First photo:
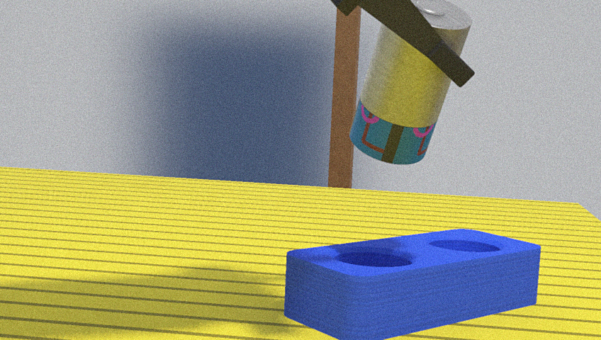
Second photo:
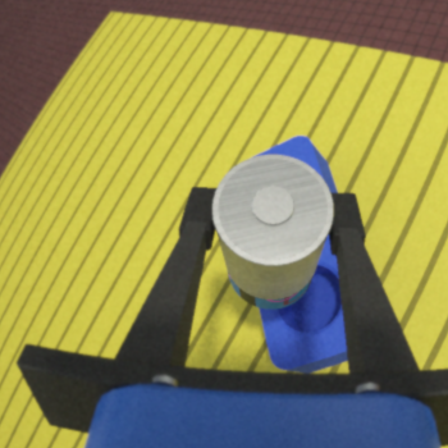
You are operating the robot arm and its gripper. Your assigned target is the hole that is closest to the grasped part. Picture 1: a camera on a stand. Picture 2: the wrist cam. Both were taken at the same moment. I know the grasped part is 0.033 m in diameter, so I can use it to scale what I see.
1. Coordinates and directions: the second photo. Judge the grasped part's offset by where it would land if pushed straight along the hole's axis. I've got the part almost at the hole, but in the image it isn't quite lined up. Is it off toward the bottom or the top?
top
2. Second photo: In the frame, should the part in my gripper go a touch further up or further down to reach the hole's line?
down
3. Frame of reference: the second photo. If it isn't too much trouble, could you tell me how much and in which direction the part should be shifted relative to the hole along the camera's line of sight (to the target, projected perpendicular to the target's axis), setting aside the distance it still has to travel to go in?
4 mm away from the camera
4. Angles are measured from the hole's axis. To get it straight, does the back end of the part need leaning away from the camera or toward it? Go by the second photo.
Away from the camera
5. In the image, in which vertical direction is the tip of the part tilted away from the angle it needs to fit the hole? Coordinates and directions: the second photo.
Down
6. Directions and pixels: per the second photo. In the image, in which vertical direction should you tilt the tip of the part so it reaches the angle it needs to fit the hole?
Up
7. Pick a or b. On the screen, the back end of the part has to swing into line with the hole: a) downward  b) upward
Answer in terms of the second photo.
a
